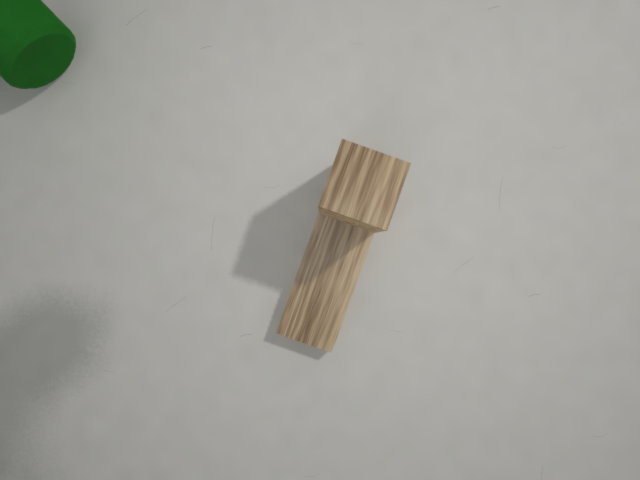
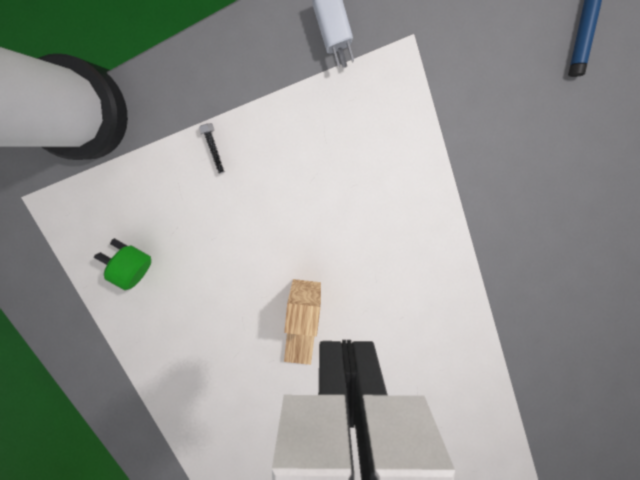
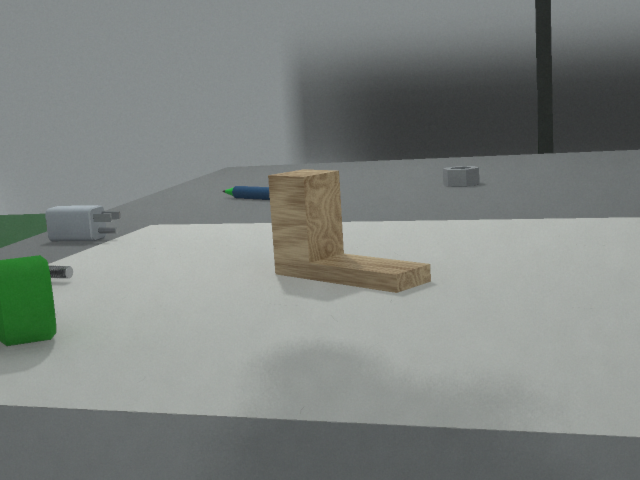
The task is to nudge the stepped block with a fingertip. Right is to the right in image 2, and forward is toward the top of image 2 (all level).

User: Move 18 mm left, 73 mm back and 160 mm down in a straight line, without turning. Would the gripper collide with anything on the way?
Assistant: Yes.
